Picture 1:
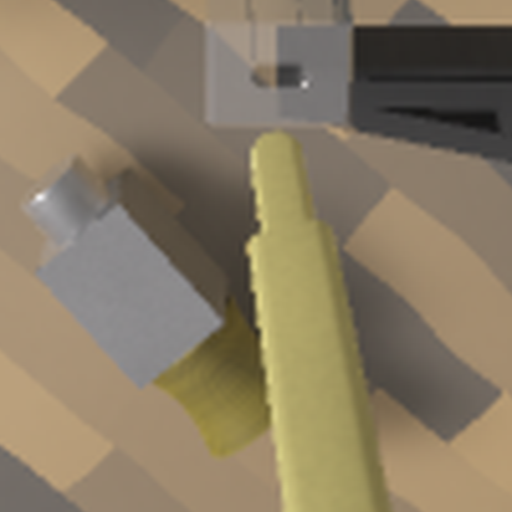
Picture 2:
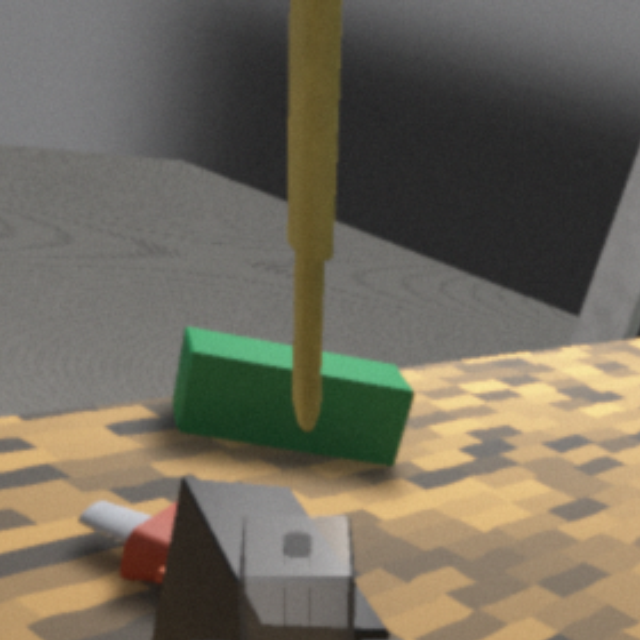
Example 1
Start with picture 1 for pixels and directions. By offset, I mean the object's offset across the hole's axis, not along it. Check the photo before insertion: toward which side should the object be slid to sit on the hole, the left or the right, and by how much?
The right, 0.9 mm

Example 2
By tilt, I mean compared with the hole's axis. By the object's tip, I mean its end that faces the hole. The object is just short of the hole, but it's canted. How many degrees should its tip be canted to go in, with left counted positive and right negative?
-3°

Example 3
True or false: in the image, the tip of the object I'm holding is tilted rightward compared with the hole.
False

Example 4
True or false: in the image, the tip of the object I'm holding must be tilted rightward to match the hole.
True

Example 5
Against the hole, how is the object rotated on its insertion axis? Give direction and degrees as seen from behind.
Anticlockwise 13°

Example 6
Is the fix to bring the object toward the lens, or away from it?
Away from the lens, 0.8 mm.
